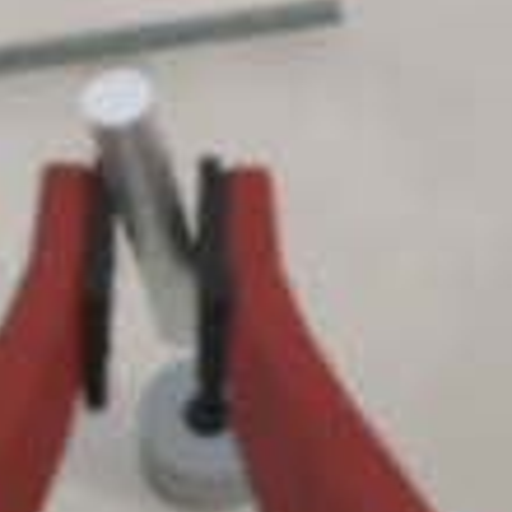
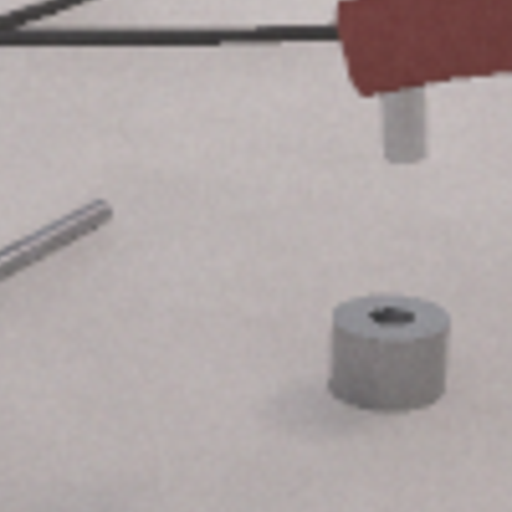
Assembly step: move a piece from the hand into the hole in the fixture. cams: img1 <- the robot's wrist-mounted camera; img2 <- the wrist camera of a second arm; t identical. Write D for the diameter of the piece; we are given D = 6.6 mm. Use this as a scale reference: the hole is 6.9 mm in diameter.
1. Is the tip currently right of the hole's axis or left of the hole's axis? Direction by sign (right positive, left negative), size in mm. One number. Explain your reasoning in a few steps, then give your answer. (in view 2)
Tip at (405, 154), hole at (391, 316)
Gap along the axis ≈ 27.6 mm
Pushed straight in, it lands at (395, 329)
Its miss has a component of 4.7 px right
Scale that way ≈ 6.64 px/mm
Offset = 4.7 / 6.64 = 0.7 mm
Final answer: +0.7

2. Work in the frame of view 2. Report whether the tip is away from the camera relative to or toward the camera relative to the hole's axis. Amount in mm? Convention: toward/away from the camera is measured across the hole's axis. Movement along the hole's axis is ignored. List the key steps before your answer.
View 2: tip at (405, 154), hole at (391, 316)
View 1: tip at (185, 322), hole at (208, 414)
Let g be the gap along the axis, d the offset away from view 2's camera, and s the offset to the right in view 2
s ≈ 0.7 mm
In view 2 it looks 23.6 mm out along the axis: 0.92 g + 0.38 d = 23.6
In view 1 it looks -3.4 mm across the axis (right is positive): 0.77 d + 0.63 s = -3.4
Solving: g = 27.7 mm, d = -5.0 mm
Final answer: 5.0 mm toward

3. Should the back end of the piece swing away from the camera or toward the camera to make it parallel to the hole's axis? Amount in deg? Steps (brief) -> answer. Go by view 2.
If it were straight, the piece would be seen about 72° from end-on
It's seen about 63° from end-on
Its back end leans 72 - 63 = 9° toward the camera, so its tip points away from the camera
Final answer: 9° away

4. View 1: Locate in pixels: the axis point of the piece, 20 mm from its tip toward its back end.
(154, 219)

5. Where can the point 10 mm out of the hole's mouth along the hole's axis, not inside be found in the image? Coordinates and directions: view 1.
(211, 375)

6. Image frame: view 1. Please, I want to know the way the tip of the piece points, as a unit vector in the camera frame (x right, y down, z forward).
[0.18, 0.62, 0.76]

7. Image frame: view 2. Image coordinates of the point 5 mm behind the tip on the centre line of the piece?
(404, 123)

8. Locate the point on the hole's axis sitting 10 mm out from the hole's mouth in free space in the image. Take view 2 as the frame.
(395, 254)

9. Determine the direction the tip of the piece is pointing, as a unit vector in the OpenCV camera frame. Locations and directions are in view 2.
[0.00, 0.92, 0.39]

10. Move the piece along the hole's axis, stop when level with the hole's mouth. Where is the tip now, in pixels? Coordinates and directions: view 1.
(179, 437)

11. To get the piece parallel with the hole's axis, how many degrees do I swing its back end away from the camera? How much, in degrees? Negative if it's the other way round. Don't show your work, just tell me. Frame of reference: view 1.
+1
